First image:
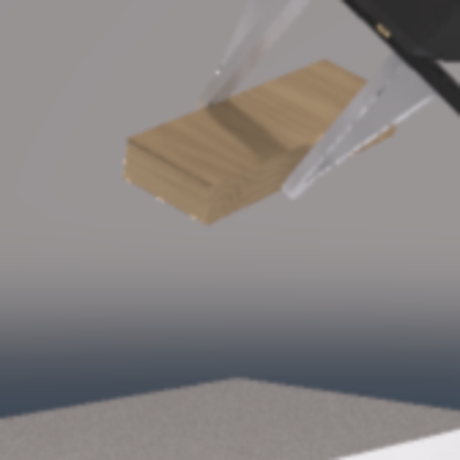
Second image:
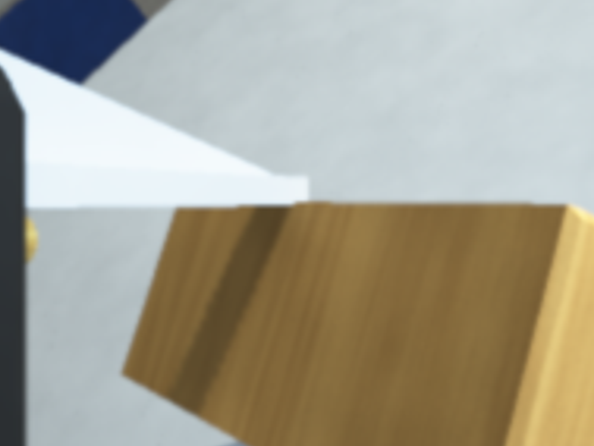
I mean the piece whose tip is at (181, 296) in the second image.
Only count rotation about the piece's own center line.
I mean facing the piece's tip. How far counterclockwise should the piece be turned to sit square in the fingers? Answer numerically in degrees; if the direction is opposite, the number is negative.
-19

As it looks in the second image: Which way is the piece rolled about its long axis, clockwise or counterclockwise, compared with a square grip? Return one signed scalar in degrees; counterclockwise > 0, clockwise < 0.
-19
